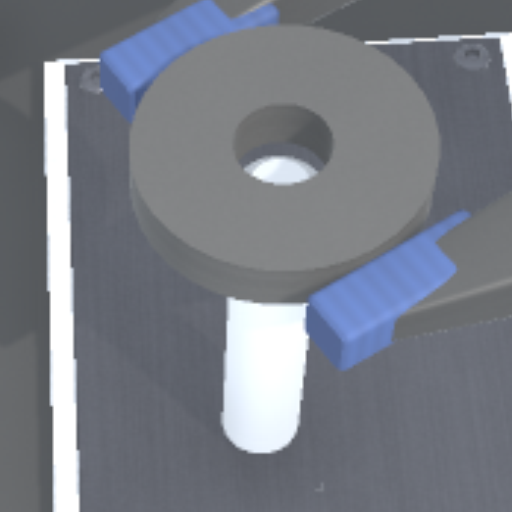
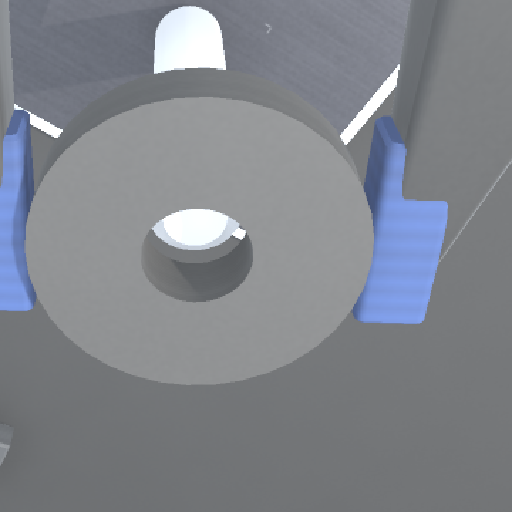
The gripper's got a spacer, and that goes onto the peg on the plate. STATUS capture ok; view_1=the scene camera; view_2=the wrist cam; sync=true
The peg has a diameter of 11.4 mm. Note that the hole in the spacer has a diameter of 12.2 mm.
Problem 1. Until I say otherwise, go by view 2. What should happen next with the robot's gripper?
It's lined up and straight, so guide it straight on.
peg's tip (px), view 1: [279, 182]
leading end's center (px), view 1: [280, 181]
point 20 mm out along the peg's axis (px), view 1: [288, 76]
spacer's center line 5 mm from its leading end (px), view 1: [282, 156]
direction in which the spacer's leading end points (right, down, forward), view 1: [0.09, 0.47, 0.88]
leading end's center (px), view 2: [195, 220]
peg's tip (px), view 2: [195, 218]
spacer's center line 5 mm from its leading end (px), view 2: [196, 244]
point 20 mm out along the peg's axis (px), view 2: [199, 327]
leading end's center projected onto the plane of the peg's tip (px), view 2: [195, 218]
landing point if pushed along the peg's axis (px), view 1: [280, 182]

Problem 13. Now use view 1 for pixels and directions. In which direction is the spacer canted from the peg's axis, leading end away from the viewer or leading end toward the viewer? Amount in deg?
0 degrees

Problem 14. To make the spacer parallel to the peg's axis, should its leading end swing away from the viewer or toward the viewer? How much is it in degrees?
0 degrees
